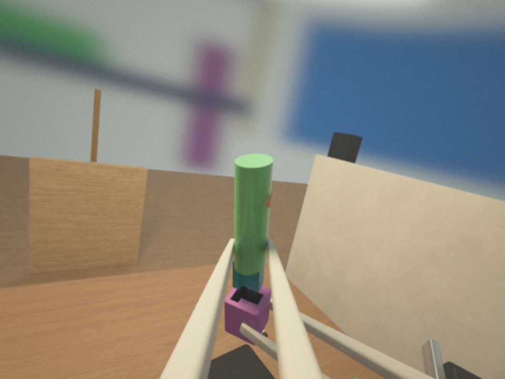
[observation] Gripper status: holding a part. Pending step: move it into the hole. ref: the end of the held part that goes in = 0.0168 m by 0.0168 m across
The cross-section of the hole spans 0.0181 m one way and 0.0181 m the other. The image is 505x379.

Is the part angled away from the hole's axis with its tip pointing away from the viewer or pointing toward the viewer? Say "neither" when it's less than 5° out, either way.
neither
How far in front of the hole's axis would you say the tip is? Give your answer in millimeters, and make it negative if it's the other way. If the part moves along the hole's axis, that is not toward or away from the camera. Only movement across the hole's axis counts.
0
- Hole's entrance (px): (248, 294)
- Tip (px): (249, 283)
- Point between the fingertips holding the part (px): (251, 243)
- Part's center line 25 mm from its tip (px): (250, 254)
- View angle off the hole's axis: 43°
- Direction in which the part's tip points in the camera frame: [-0.03, 0.91, 0.42]
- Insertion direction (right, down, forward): [-0.04, 0.91, 0.41]
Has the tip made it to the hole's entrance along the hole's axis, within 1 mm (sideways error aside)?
No
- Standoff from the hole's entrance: 9 mm
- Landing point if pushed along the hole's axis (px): (249, 294)
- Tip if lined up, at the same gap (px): (248, 284)
